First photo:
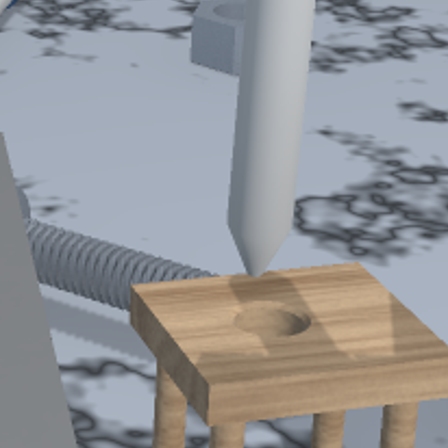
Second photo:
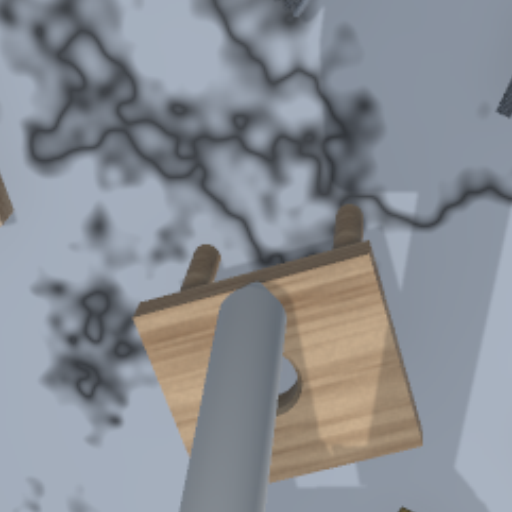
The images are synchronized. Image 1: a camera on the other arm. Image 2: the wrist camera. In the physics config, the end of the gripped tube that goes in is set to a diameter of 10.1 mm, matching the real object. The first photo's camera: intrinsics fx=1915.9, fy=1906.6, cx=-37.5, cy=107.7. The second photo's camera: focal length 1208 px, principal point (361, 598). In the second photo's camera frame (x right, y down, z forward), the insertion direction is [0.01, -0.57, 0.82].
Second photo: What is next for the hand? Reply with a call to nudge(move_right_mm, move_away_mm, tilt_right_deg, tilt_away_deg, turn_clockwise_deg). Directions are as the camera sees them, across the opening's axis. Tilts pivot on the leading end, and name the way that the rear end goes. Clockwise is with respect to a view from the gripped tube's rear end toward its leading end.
nudge(4.1, 15.2, -2, -7, 0)
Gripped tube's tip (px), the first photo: (254, 272)
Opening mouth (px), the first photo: (269, 318)
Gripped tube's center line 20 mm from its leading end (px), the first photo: (265, 161)
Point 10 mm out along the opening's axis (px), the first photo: (273, 257)
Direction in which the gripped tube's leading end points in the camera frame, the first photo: [-0.01, 0.89, 0.45]
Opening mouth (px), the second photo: (264, 383)
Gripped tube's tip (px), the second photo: (257, 289)
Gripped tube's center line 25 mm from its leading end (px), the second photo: (243, 376)
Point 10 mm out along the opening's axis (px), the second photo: (259, 410)
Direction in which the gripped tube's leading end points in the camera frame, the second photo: [0.01, -0.67, 0.74]
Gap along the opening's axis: 0.3 mm
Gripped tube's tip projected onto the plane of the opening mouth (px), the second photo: (257, 288)
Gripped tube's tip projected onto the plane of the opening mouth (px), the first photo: (254, 274)
